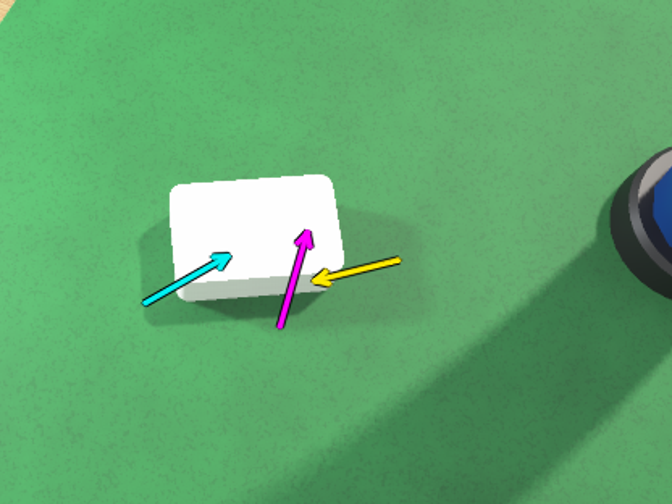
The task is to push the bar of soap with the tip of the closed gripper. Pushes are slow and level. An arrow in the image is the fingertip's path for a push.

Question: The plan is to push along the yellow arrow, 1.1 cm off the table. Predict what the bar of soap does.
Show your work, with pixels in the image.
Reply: The push goes from (398, 260) to (315, 280).
In the image, it goes mostly left.
The center of mass is at (253, 238).
The push's line passes below the center of mass.
Pushing left, below the center of mass, turns it clockwise.
Answer: It slides, and turns clockwise by about 15° (seen from above).
